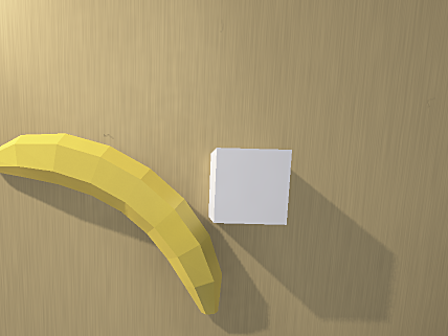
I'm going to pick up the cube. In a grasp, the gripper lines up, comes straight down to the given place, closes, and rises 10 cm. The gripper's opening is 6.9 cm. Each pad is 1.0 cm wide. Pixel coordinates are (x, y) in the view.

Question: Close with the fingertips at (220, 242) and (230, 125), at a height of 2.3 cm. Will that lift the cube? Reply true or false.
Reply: true
